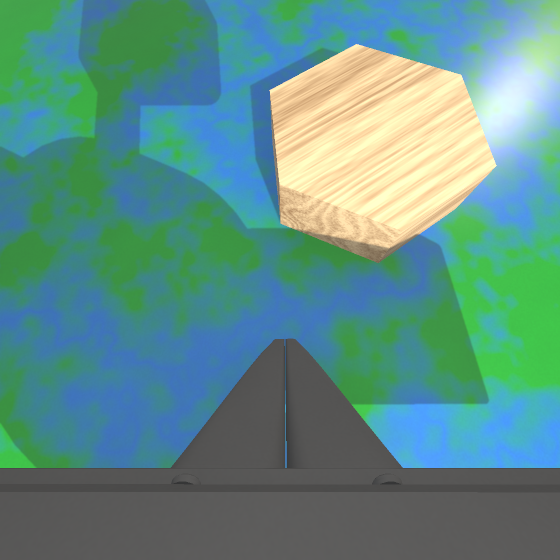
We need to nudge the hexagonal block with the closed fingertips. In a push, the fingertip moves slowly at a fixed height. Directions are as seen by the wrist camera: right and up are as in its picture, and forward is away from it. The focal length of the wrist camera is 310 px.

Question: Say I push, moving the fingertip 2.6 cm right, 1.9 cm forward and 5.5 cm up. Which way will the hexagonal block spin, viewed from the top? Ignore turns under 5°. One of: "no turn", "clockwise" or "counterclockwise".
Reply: no turn
